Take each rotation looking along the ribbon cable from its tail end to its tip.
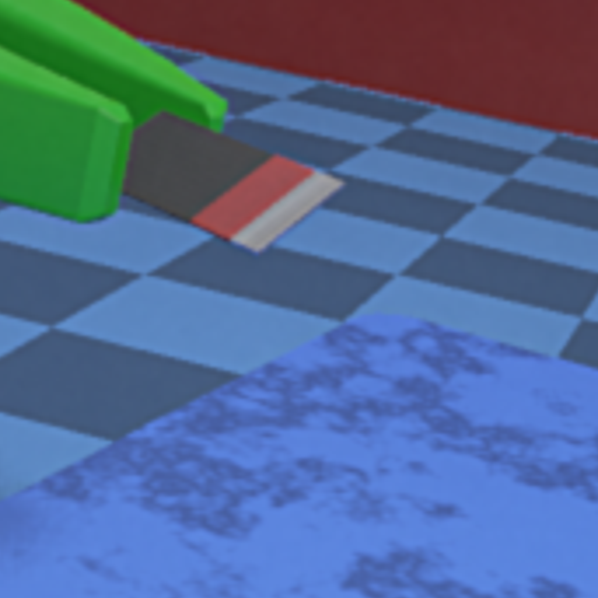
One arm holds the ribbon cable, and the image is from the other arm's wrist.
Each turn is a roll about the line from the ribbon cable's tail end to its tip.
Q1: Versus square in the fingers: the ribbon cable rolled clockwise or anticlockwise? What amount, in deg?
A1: 29° clockwise
